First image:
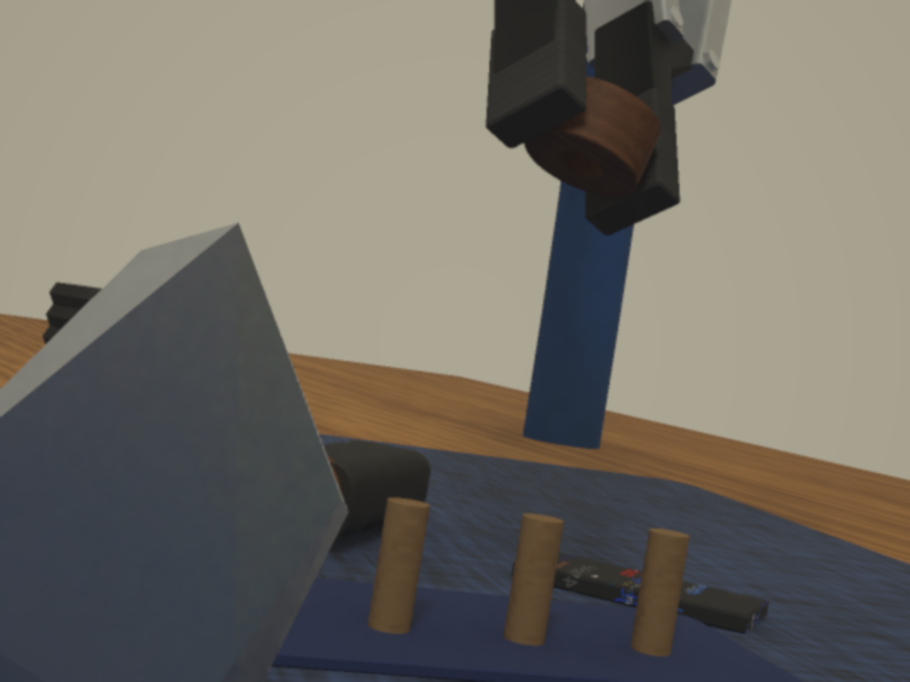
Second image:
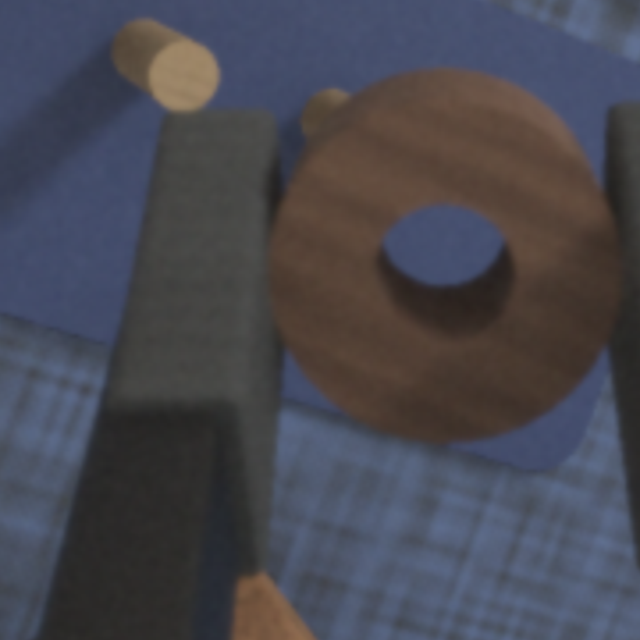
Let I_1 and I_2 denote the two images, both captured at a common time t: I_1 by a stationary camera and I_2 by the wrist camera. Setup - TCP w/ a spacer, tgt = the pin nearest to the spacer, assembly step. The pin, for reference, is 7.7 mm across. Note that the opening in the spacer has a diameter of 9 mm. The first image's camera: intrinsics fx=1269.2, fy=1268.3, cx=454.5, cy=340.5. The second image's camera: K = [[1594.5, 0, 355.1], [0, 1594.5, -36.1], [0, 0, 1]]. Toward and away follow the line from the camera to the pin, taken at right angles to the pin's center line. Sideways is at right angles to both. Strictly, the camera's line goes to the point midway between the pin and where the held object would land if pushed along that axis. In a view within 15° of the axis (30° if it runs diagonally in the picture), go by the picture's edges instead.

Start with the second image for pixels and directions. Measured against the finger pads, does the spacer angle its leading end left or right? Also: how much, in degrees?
0 degrees
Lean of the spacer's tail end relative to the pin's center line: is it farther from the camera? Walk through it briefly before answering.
Leading end at (442, 223)
10 mm back along its center line: (443, 266)
If it were straight, that would be at (500, 259)
The difference has a component of 40.1 px closer to the camera
At about 13.94 px/mm, that's 40.1 / 13.94 = 2.9 mm
Its tail end leans asin(2.9 / 10) = 17° that way, so its leading end points farther from the camera
Answer: No
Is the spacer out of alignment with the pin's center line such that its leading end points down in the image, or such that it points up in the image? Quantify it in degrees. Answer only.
13 degrees up
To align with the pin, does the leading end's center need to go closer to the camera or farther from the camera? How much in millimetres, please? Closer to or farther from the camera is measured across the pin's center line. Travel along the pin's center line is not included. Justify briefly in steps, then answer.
The second image: leading end at (442, 223), pin at (184, 76)
The first image: leading end at (579, 164), pin at (543, 518)
Let g be the gap along the axis, d the offset away from the second image's camera, and s the offset downward in the second image
s ≈ -0.9 mm
In the second image it looks 20.9 mm out along the axis: 0.26 g + 0.96 d + 0.01 s = 20.9
In the first image it looks 64.3 mm out along the axis: 0.99 g - 0.03 d + 0.14 s = 64.3
Solving: g = 65.2 mm, d = 4.1 mm
Answer: 4.1 mm closer
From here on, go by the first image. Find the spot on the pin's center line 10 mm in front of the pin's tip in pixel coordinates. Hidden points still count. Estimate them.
(551, 464)
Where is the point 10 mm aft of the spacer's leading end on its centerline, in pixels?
(600, 118)
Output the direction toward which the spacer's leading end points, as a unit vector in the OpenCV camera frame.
[-0.41, 0.88, -0.24]
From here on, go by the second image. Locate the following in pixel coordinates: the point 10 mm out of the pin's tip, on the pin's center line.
(206, 90)
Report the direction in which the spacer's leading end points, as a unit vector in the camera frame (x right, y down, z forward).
[0.05, -0.11, 0.99]
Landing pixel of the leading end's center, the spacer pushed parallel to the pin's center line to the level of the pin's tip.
(218, 88)
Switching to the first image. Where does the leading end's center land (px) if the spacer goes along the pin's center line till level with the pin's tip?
(522, 515)
